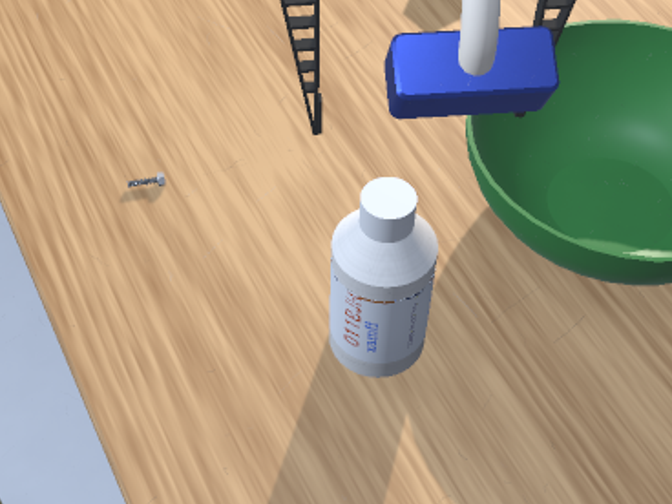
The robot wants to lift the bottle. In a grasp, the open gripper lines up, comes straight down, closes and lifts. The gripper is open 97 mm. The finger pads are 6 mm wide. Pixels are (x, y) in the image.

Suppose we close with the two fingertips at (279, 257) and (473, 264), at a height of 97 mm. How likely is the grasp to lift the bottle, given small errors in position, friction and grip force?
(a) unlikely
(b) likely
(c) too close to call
a
